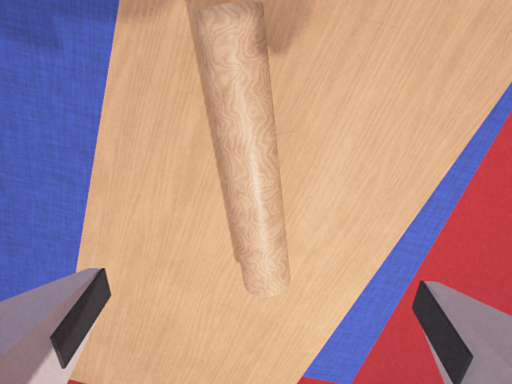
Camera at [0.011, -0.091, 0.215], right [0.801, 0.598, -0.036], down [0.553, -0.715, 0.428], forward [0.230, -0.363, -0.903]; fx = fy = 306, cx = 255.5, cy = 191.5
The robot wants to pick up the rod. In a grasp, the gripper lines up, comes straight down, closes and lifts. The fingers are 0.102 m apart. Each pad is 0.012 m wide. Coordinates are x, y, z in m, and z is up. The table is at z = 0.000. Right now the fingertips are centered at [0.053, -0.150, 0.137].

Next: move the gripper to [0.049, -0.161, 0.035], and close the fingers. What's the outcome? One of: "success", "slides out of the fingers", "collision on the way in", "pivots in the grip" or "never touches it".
slides out of the fingers

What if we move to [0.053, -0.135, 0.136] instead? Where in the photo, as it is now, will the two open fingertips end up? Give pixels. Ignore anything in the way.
[128, 253] and [452, 265]
